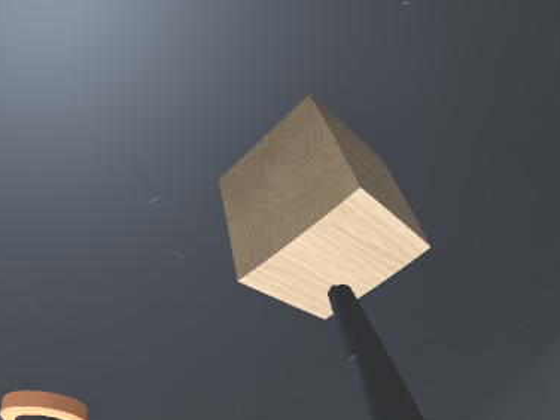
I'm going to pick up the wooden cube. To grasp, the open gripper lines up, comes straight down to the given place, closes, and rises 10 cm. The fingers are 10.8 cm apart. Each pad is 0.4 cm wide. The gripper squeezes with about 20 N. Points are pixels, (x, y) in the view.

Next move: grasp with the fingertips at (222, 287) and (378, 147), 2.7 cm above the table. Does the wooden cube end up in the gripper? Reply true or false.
true
